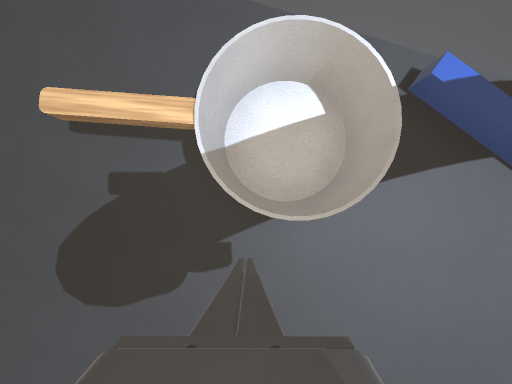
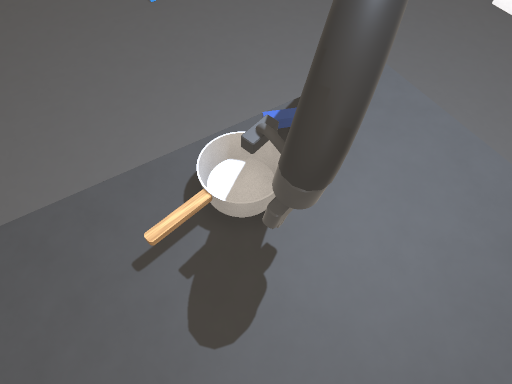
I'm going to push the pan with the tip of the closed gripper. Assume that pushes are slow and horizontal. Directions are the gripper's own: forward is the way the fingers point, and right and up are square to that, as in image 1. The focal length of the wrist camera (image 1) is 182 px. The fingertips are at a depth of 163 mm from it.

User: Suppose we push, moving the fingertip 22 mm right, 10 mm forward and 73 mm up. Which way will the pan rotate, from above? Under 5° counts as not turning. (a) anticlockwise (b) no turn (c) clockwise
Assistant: b

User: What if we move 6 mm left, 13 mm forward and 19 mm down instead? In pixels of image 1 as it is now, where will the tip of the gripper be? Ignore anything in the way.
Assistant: (240, 274)

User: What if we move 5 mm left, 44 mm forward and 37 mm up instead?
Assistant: (243, 210)

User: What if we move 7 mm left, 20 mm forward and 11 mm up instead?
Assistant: (239, 241)

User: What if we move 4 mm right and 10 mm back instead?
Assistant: (249, 268)

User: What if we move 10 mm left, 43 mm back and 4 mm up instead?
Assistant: (226, 289)

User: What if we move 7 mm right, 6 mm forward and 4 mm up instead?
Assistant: (253, 255)
